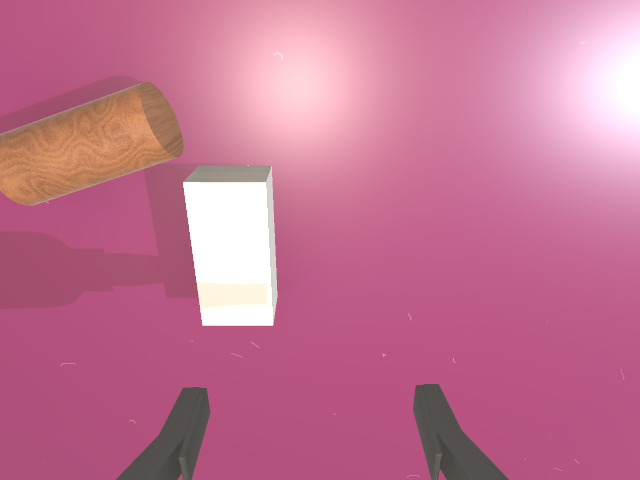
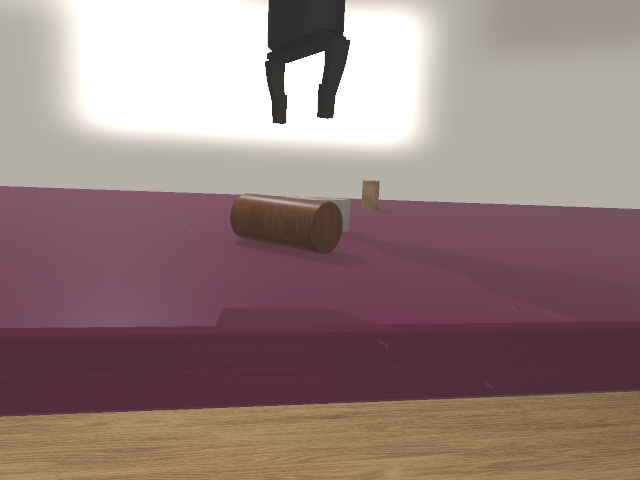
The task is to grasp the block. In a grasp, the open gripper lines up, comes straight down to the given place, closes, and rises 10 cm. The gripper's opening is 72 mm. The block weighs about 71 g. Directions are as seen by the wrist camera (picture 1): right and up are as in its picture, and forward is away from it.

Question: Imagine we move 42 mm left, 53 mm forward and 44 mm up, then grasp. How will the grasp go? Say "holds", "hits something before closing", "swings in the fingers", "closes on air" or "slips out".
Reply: closes on air
